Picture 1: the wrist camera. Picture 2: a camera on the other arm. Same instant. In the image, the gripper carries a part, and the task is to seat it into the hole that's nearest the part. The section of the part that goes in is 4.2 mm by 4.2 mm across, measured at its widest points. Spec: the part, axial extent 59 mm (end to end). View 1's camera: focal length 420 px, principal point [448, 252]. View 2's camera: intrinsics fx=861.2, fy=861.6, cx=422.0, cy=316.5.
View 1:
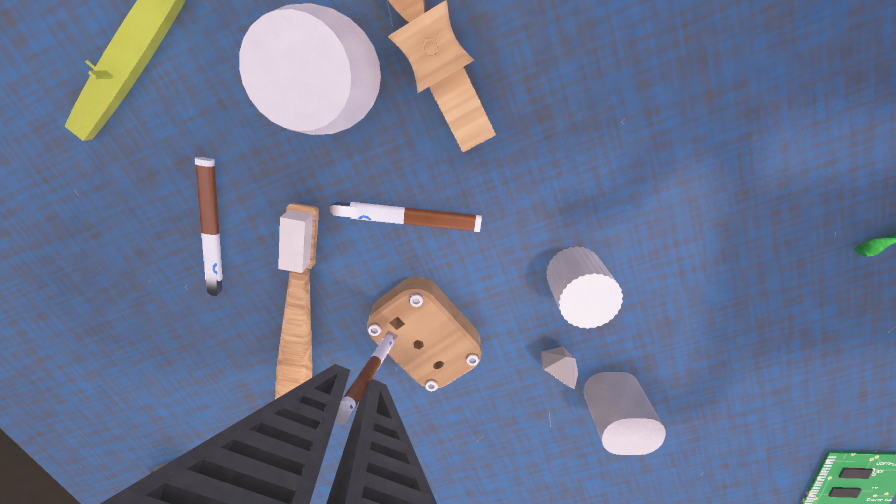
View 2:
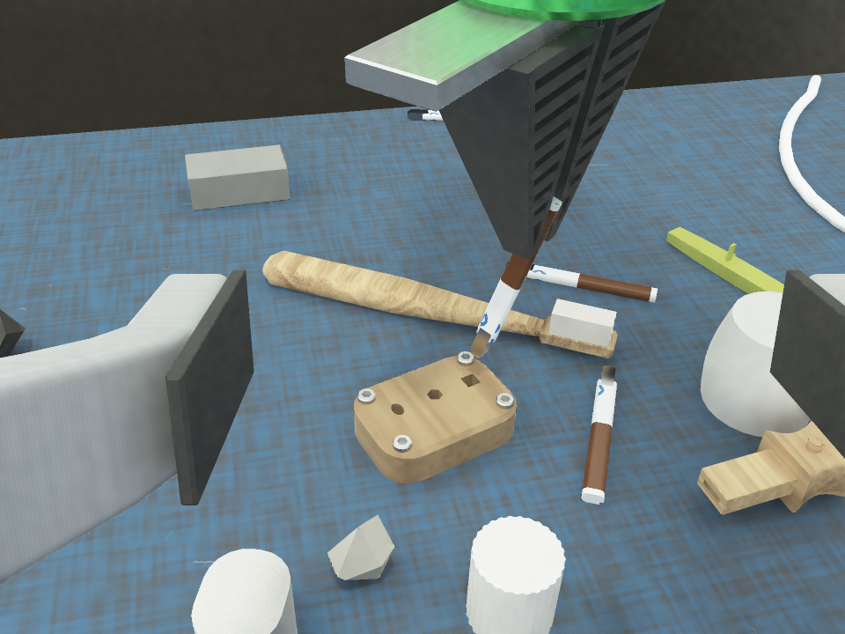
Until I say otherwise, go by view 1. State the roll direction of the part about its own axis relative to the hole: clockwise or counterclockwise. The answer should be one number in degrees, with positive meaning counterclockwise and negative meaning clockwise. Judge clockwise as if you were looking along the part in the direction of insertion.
24
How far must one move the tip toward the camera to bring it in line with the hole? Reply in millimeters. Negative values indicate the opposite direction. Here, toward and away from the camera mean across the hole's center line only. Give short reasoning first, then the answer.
View 1: tip at [391, 335], hole at [397, 323]
View 2: tip at [476, 354], hole at [470, 380]
Let g be the gap along the axis, d the offset away from view 1's camera, and s the offset to the right in view 1
s ≈ -0.8 mm
In view 1 it looks 5.1 mm out along the axis: 0.56 g + 0.83 d = 5.1
In view 2 it looks 1.3 mm across the axis (right is positive): -0.95 d - 0.3 s = 1.3
Solving: g = 10.8 mm, d = -1.1 mm
Final answer: -1.1
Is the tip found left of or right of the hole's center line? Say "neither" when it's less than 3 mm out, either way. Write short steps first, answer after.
Tip at [391, 335], hole at [397, 323]
Gap along the axis ≈ 10.7 mm
Pushed straight in, it lands at [395, 320]
Its miss has a component of 2.1 px left
Scale that way ≈ 2.45 px/mm
Offset = 2.1 / 2.45 = 0.9 mm
Final answer: neither
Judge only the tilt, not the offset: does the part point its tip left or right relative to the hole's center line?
Right
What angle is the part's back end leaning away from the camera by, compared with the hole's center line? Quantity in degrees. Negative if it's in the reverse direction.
-15
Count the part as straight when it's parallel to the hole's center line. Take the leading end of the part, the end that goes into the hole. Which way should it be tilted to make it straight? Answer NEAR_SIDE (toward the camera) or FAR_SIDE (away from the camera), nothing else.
NEAR_SIDE
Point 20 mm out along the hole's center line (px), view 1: [389, 353]
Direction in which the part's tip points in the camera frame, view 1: [0.07, -0.13, 0.99]
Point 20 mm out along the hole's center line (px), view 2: [474, 332]
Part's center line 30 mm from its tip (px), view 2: [512, 279]
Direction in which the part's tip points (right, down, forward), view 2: [-0.31, 0.75, 0.59]
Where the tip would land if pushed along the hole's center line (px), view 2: [474, 379]
